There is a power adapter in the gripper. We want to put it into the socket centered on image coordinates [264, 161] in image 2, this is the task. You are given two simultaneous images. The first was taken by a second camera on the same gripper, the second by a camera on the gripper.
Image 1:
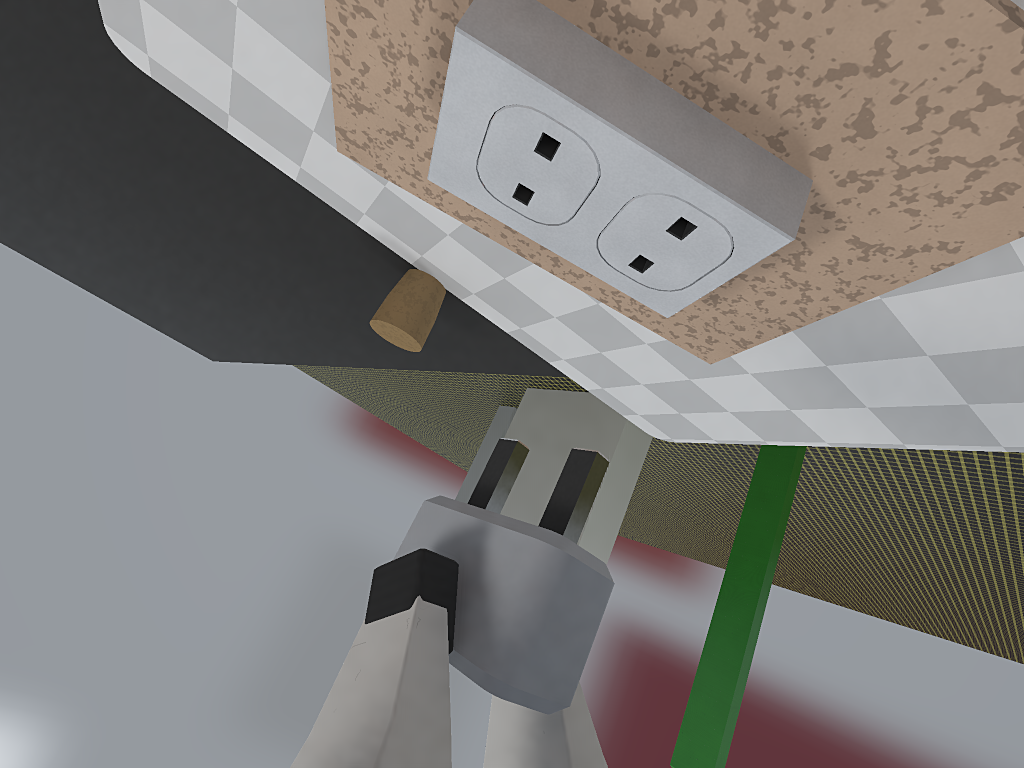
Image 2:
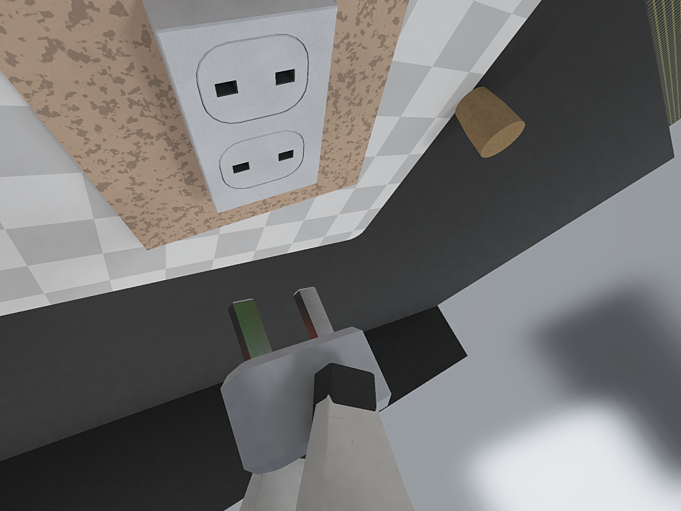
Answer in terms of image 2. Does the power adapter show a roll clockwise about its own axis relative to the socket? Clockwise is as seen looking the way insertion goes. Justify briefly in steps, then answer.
Across its leading end, its midline runs from [229, 304] to [311, 288]
Matched to the socket, that would run from [227, 312] to [317, 280]
So it's rolled about 27° clockwise
So: yes

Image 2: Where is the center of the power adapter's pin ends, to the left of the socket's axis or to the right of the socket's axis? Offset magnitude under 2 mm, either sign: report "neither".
left

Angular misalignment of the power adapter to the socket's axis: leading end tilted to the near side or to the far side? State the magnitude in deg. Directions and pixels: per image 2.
near side, 1°

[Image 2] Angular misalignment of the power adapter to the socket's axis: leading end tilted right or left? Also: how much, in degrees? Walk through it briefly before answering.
Leading end at [274, 295]
30 mm back along its center line: [311, 393]
If it were straight, that would be at [314, 392]
The difference has a component of 4.0 px left
At about 3.75 px/mm, that's 4.0 / 3.75 = 1.1 mm
Its rear end leans asin(1.1 / 30) = 2° that way, so its leading end points right
So: right, 2°

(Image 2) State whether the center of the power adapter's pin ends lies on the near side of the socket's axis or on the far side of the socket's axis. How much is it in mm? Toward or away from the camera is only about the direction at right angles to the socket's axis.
near side, 32.8 mm

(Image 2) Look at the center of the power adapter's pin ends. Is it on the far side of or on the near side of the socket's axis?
near side
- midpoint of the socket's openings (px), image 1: [534, 172]
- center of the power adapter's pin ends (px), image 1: [550, 447]
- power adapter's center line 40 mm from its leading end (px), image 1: [460, 647]
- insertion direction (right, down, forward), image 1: [0.41, -0.86, 0.31]
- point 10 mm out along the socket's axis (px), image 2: [271, 177]
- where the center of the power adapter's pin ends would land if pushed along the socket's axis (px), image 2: [201, 124]
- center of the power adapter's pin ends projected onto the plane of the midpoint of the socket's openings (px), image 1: [664, 179]

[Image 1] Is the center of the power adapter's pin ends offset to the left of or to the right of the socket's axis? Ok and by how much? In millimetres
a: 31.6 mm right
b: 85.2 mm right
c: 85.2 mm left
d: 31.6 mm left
a

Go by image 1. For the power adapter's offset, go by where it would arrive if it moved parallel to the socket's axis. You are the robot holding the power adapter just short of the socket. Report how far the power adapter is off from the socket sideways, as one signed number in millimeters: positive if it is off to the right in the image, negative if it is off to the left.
+31.6 mm

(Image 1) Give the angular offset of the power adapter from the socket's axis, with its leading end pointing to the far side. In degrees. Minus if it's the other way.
2
